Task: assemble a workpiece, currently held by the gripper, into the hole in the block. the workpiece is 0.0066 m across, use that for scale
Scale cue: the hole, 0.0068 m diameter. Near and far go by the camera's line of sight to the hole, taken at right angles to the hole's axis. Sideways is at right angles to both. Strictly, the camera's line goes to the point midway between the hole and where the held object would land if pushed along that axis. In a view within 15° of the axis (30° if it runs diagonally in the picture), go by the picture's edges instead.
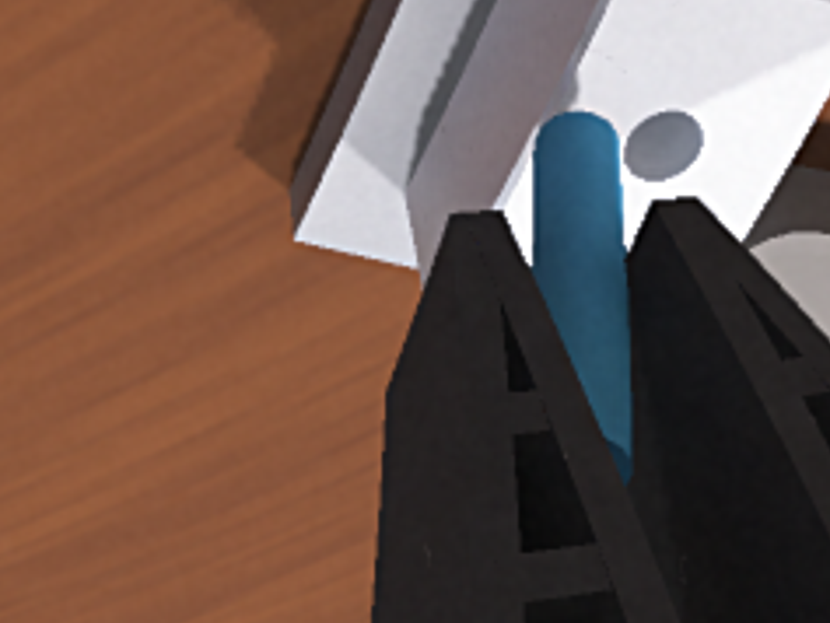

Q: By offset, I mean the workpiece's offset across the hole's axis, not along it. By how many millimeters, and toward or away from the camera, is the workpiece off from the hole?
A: 6.2 mm toward the camera.

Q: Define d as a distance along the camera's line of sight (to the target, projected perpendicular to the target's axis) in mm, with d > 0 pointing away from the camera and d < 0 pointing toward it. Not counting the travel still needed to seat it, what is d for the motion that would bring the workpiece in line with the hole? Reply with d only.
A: 6.2

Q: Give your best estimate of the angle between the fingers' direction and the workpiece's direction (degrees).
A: 21°

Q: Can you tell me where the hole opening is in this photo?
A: (663, 146)

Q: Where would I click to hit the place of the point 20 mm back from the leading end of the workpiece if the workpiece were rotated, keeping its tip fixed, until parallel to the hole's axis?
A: (641, 330)

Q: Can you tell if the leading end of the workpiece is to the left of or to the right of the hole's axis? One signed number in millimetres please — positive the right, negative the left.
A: -6.2

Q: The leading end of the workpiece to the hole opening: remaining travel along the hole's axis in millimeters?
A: 3.1 mm

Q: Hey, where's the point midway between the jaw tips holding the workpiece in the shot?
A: (539, 299)

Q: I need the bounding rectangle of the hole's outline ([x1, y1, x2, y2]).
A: [622, 110, 704, 182]

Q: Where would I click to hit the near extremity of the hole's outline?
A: (651, 115)

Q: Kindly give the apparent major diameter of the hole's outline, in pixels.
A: 87 px

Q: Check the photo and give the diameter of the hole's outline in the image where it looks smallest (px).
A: 66 px

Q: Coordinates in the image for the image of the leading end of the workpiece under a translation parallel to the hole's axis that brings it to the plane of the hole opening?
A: (567, 123)

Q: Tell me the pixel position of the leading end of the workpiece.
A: (576, 147)

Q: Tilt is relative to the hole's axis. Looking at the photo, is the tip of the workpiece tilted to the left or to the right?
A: To the right.

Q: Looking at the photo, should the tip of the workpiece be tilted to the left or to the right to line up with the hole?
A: To the left.

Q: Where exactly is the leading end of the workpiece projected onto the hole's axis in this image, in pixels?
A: (674, 170)

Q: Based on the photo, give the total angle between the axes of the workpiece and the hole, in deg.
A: 12°
